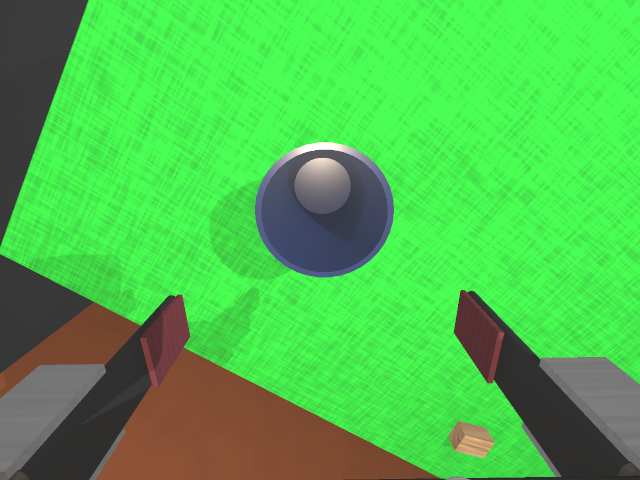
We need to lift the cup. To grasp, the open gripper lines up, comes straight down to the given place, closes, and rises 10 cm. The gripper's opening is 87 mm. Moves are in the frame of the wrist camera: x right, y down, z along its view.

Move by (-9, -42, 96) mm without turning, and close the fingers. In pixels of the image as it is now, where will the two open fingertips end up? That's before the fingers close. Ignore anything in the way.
(238, 212) and (374, 210)

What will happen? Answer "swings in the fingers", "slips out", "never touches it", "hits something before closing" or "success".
hits something before closing

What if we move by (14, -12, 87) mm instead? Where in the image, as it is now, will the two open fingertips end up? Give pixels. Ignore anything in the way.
(272, 260) and (414, 257)

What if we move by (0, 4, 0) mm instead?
(186, 328) and (456, 324)

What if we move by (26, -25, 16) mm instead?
(275, 238) and (506, 235)

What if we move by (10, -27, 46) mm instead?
(251, 234) and (434, 231)
